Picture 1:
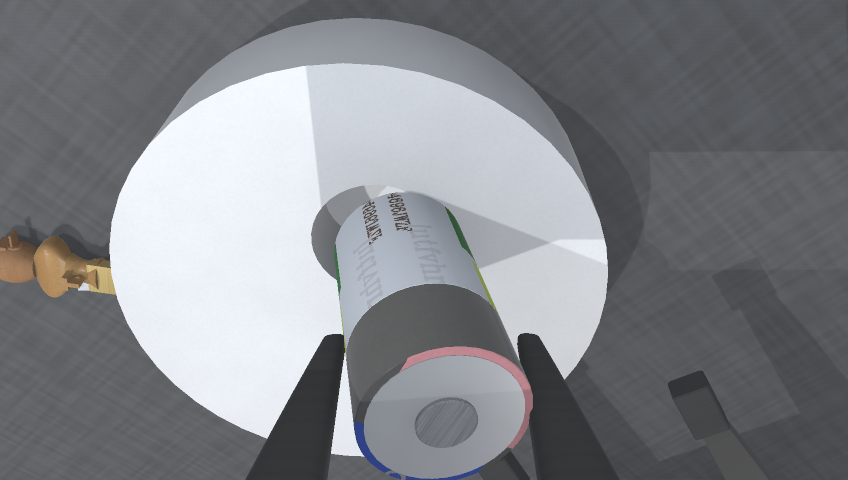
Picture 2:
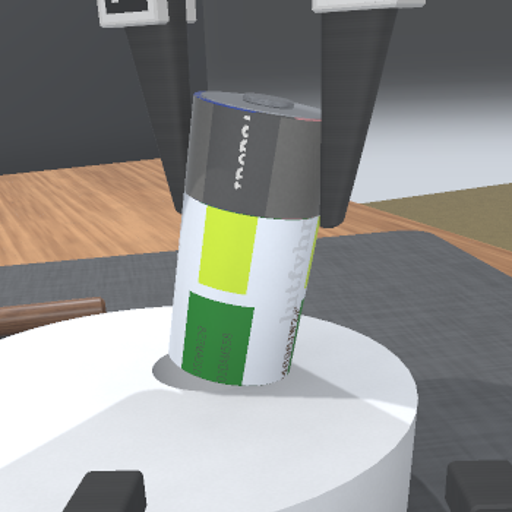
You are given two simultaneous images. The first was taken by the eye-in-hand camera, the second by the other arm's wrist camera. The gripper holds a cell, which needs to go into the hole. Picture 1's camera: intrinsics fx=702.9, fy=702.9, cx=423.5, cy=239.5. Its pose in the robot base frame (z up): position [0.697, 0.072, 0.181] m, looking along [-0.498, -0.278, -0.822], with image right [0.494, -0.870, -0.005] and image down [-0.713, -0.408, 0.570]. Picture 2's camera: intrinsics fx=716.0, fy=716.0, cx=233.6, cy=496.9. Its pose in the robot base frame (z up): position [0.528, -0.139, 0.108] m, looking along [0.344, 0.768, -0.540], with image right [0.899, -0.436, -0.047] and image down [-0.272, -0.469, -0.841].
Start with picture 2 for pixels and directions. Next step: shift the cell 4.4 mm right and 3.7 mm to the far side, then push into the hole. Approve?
Not yet. That move goes the wrong way. Tilt the cell's tail end 11° left and 2° to the far side, pivoting on its tip. Move the cell 4.4 mm left and 3.7 mm to the far side. Then push it straight in.

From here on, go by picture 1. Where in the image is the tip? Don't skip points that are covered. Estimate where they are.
(399, 249)

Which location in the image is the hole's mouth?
(377, 241)

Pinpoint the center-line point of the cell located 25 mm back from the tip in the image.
(414, 306)

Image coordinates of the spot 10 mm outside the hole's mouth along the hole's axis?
(374, 265)

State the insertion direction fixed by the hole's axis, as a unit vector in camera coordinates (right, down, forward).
[0.01, -0.57, 0.82]

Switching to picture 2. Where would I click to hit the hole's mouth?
(213, 365)

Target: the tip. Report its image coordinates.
(229, 359)

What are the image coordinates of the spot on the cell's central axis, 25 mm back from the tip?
(243, 266)

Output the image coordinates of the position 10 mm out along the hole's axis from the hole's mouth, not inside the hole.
(211, 330)

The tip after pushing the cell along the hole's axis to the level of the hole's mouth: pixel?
(230, 369)

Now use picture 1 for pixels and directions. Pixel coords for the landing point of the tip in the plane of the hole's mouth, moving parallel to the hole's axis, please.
(399, 243)

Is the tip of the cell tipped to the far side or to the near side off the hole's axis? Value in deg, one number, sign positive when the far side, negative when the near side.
6

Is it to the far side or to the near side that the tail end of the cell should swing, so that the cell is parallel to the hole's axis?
Far side

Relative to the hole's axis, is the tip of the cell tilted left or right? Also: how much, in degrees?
9° left

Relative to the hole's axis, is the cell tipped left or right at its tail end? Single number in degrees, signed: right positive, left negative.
9

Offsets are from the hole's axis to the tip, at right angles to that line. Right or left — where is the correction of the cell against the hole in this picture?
Left

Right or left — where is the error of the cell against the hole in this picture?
Right
